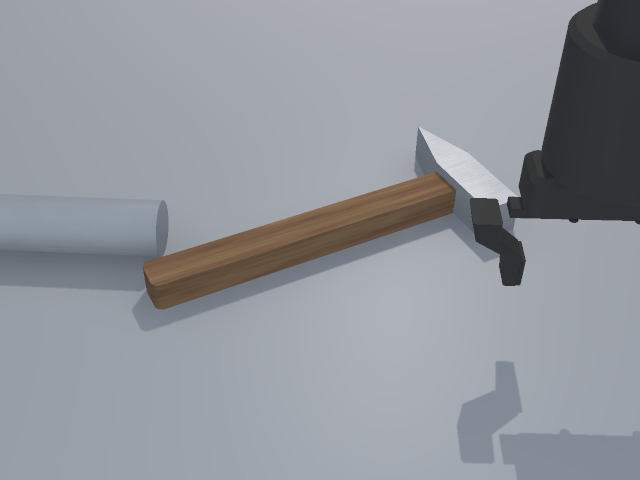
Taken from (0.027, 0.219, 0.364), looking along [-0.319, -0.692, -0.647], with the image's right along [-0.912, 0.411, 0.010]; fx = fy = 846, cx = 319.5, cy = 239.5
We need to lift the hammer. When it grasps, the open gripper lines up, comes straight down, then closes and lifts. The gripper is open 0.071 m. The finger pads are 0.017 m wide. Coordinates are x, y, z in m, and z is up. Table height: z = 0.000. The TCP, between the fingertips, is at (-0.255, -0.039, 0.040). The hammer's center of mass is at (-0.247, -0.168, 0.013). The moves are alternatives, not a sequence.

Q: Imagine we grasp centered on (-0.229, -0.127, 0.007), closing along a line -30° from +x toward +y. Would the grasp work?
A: No.

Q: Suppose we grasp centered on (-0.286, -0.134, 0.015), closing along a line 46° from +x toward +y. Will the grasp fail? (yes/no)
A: yes
